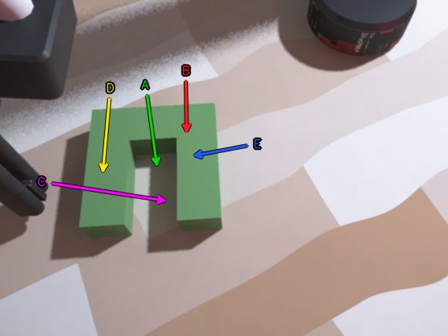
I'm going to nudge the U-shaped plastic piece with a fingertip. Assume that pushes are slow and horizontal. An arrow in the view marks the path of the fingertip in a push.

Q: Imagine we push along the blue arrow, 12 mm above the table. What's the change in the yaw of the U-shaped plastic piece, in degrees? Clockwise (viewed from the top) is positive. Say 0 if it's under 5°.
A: 0
